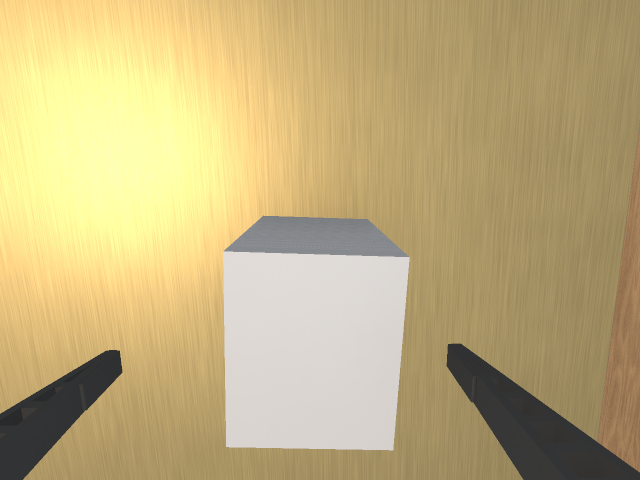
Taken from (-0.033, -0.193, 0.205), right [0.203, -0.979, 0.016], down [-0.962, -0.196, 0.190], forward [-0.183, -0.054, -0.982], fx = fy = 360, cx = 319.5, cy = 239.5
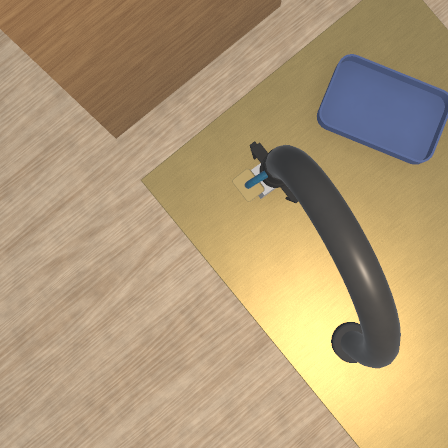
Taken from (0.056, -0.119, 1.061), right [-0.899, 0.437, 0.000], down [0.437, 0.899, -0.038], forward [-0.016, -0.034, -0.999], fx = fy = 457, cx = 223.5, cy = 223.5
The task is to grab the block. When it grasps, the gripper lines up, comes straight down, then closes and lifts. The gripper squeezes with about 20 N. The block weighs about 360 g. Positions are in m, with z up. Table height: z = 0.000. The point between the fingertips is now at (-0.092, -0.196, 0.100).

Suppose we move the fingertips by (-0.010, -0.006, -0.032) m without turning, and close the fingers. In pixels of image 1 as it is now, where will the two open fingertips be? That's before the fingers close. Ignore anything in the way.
(176, 345) and (426, 340)

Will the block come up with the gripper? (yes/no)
yes
